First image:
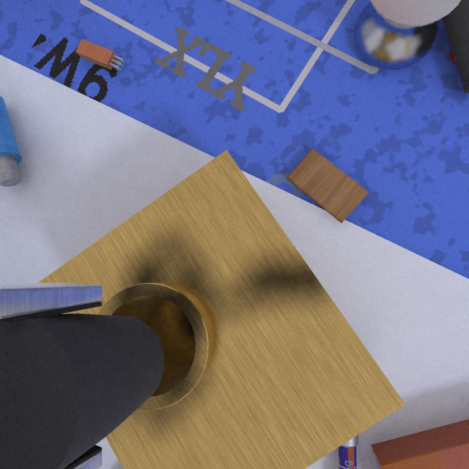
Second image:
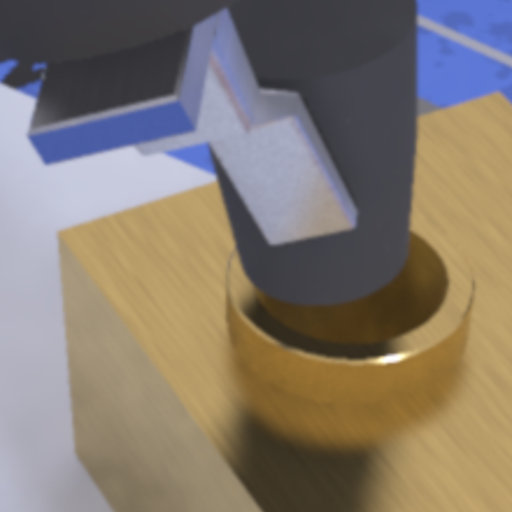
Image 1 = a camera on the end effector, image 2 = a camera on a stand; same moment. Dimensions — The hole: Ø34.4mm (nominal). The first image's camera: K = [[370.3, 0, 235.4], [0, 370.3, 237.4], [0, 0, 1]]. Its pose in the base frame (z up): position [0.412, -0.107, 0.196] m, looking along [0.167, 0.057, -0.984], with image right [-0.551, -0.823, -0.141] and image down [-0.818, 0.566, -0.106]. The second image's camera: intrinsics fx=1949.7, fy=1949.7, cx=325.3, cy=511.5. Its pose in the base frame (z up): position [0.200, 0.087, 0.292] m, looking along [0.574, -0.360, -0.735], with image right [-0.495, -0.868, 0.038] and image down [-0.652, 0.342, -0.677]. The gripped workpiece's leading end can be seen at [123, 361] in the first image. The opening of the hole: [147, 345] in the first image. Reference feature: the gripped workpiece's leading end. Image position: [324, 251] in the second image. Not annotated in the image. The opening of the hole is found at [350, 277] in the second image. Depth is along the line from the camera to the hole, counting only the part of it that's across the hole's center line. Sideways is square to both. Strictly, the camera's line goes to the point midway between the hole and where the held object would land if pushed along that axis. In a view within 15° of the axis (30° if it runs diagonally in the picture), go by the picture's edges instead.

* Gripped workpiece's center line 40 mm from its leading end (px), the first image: [26, 395]
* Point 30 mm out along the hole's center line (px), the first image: [105, 365]
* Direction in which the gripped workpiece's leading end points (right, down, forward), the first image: [0.25, 0.13, 0.96]
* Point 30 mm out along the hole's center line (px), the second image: [359, 136]
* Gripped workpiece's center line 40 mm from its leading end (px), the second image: [304, 47]
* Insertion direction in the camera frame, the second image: [-0.04, 0.68, 0.74]
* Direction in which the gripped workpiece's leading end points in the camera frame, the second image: [0.08, 0.70, 0.71]
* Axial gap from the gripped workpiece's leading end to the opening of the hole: 8.4 mm
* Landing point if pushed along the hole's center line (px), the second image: [322, 288]
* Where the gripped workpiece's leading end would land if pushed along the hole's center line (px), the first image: [134, 355]
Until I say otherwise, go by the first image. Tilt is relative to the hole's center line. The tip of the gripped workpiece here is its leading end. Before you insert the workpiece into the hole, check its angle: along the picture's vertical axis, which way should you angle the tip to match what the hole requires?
Up
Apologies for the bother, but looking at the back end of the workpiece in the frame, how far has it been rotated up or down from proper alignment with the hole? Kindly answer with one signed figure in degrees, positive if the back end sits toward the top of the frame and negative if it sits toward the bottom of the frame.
+4°
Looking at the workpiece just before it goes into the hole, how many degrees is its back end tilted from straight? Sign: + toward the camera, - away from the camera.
-5°
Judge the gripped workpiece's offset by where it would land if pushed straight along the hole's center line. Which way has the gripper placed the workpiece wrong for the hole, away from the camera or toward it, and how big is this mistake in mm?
Away from the camera, 5.8 mm.
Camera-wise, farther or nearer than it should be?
Farther
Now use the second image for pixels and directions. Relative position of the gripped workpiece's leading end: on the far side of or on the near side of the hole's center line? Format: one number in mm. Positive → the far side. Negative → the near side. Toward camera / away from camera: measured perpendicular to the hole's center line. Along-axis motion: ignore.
-3.5
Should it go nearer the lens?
No
